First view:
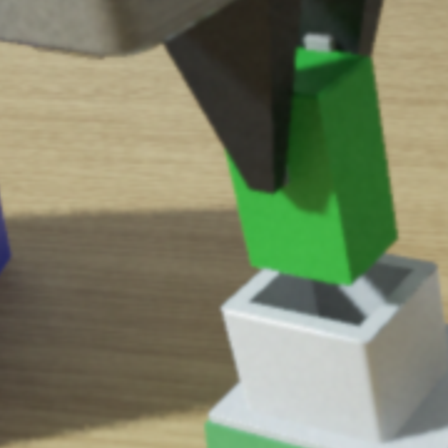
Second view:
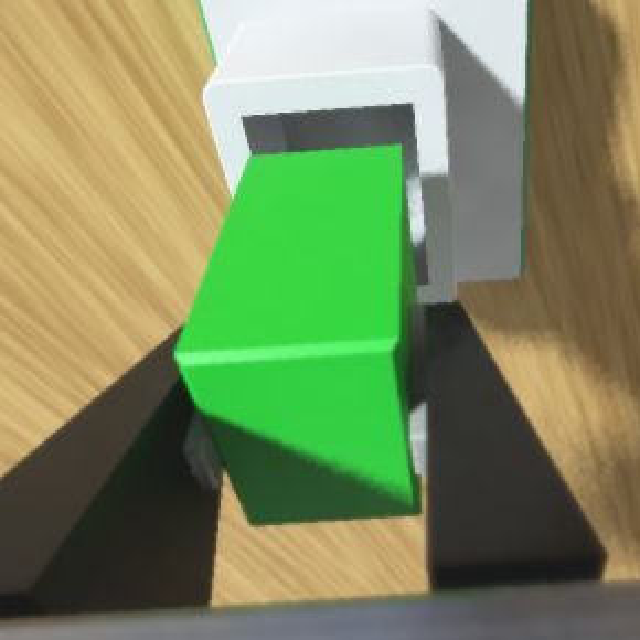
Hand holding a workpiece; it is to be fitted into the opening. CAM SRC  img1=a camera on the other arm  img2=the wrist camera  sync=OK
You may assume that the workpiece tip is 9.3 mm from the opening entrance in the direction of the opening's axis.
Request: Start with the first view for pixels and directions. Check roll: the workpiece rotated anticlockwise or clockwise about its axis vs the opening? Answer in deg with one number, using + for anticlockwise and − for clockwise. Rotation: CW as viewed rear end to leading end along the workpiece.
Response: 0
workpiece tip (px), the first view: (326, 255)
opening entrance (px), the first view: (331, 285)
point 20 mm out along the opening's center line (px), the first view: (318, 219)
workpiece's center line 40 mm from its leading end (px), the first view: (298, 111)
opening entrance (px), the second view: (344, 208)
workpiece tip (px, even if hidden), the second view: (341, 235)
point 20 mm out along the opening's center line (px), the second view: (336, 268)
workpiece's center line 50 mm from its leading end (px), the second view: (313, 446)
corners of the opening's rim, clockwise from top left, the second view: (240, 116), (413, 102), (429, 284), (288, 295)
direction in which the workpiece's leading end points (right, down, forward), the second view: [-0.03, -0.72, 0.69]
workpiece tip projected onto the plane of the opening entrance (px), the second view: (345, 209)
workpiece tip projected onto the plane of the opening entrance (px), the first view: (331, 285)

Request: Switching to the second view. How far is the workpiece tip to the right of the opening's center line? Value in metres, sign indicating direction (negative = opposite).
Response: 0.0002
